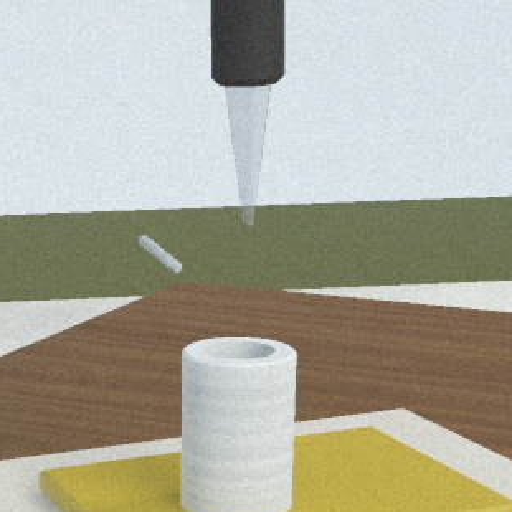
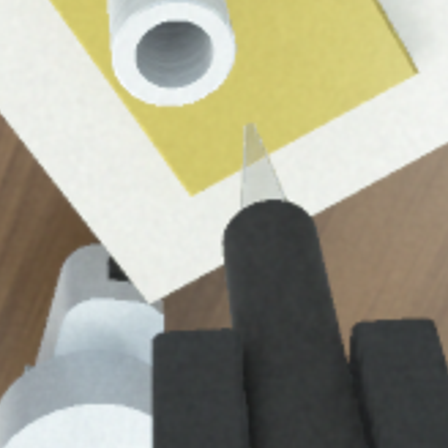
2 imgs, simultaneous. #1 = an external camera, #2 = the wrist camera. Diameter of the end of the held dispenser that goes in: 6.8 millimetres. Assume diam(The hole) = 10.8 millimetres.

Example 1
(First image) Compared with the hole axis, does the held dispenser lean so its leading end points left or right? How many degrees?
right, 1°
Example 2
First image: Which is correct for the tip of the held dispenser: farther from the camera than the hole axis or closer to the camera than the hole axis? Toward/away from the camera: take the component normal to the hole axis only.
farther
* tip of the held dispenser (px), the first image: (248, 225)
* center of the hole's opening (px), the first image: (238, 349)
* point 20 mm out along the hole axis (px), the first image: (241, 215)
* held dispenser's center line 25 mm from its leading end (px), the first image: (247, 53)
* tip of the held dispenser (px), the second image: (250, 127)
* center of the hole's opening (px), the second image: (174, 54)
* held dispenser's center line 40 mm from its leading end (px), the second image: (291, 362)
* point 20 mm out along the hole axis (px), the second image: (188, 141)
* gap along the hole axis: 17 mm
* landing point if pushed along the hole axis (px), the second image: (232, 54)
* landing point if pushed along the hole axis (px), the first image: (245, 337)
